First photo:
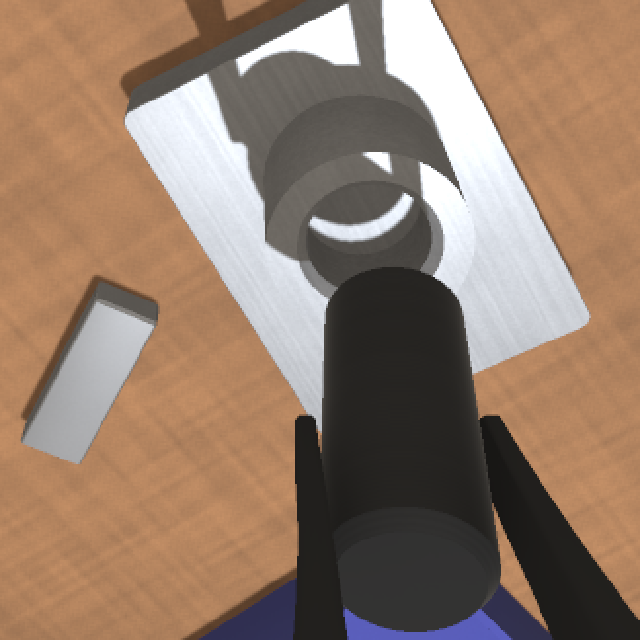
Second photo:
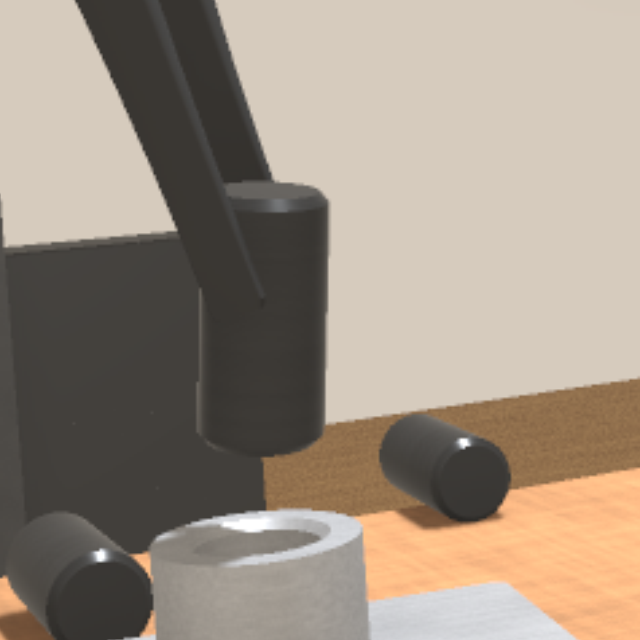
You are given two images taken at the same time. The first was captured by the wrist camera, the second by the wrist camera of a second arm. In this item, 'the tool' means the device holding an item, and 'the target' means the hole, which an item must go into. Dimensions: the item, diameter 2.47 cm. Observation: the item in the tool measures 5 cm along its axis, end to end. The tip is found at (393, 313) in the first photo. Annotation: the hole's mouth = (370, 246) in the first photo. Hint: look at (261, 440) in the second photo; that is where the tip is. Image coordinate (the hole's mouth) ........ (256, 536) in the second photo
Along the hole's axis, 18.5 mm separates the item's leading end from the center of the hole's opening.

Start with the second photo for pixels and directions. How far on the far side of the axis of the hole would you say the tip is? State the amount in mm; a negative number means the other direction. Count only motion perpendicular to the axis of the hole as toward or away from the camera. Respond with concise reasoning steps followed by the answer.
The second photo: tip at (261, 440), hole at (256, 536)
The first photo: tip at (393, 313), hole at (370, 246)
Let g be the gap along the axis, d the offset away from the second photo's camera, and s the offset to the right in the second photo
s ≈ 2.3 mm
In the second photo it looks 18.3 mm out along the axis: 0.97 g + 0.24 d = 18.3
In the first photo it looks 1.7 mm across the axis (right is positive): 0.99 d + 0.12 s = 1.7
Solving: g = 18.5 mm, d = 1.4 mm
So: 1.4
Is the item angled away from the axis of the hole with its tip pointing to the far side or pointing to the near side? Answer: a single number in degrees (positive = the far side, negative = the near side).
7
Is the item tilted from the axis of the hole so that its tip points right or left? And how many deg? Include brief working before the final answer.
Tip at (261, 440)
30 mm back along its center line: (264, 290)
If it were straight, that would be at (250, 288)
The difference has a component of 13.3 px right
At about 5.18 px/mm, that's 13.3 / 5.18 = 2.6 mm
Its rear end leans asin(2.6 / 30) = 5° that way, so its tip points left
So: left, 5°
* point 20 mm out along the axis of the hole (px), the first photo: (383, 310)
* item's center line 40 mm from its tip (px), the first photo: (405, 516)
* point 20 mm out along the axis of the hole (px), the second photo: (249, 435)
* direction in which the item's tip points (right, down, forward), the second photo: [-0.04, 0.99, 0.15]
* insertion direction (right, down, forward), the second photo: [0.07, 1.00, 0.04]
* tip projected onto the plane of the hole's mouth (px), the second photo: (268, 533)
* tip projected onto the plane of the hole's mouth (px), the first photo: (380, 253)
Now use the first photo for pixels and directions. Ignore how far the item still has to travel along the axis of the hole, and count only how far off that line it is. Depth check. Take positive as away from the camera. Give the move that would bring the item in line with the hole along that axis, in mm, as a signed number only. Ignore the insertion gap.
-2.1
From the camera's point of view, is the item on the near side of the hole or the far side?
The far side.
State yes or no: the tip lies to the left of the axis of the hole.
no
